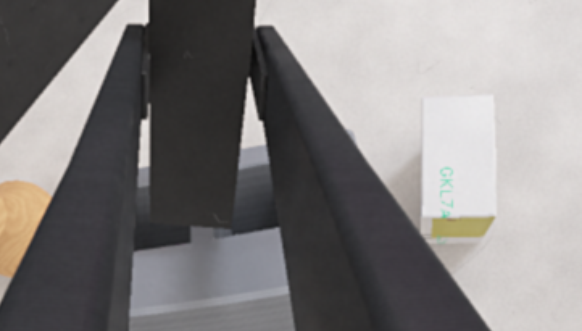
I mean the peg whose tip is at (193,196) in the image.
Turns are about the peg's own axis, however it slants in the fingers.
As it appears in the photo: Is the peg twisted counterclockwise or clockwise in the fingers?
Clockwise

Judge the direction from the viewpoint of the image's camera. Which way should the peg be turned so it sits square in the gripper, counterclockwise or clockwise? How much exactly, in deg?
Counterclockwise, 5.3°

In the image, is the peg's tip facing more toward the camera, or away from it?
Away

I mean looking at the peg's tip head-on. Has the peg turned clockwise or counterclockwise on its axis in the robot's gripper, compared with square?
Counterclockwise

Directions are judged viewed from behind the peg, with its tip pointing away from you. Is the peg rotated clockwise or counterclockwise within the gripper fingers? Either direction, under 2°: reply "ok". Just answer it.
Clockwise
